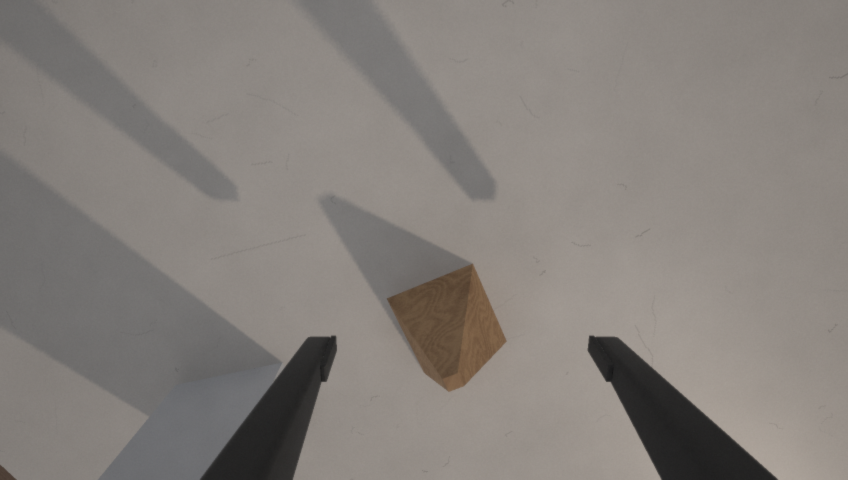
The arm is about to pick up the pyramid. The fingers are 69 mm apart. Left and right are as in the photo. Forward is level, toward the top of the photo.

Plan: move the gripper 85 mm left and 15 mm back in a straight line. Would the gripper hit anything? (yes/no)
yes
